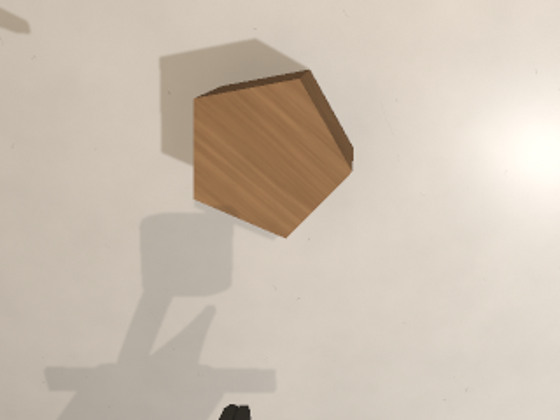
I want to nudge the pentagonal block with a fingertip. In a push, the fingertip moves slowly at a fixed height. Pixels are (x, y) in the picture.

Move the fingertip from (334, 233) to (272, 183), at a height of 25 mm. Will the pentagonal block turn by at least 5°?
Yes
